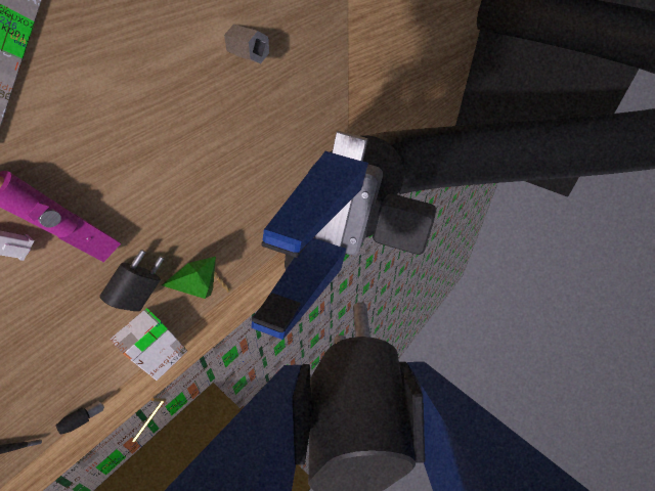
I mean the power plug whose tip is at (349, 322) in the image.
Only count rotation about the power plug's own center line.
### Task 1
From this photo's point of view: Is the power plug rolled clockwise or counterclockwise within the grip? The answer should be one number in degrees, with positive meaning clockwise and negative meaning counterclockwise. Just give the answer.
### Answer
20.8
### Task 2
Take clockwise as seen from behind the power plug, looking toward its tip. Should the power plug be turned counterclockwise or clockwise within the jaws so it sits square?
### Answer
counterclockwise
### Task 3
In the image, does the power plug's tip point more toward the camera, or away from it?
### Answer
away
